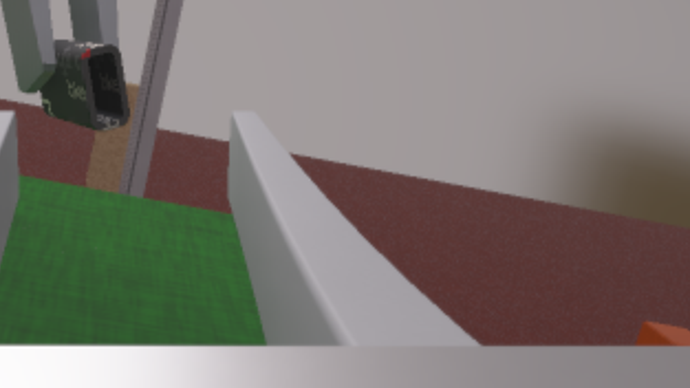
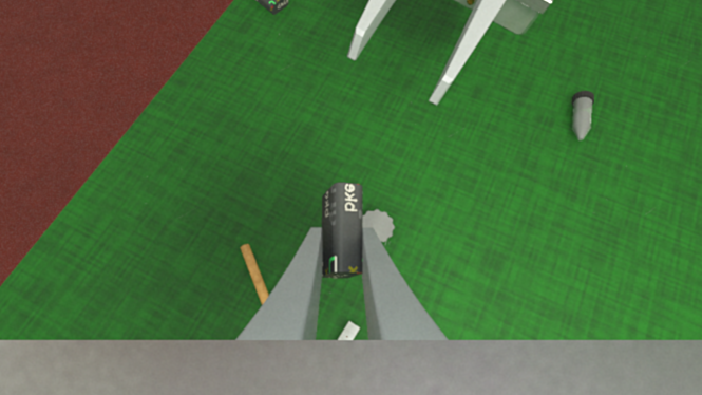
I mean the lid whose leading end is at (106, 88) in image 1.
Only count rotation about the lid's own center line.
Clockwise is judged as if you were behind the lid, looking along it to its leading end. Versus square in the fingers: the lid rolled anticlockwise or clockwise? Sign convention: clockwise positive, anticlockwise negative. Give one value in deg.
17
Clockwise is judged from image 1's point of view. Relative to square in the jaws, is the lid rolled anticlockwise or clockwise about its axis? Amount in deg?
Anticlockwise, 17°
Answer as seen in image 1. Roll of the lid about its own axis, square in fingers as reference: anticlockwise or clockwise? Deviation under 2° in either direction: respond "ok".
Anticlockwise
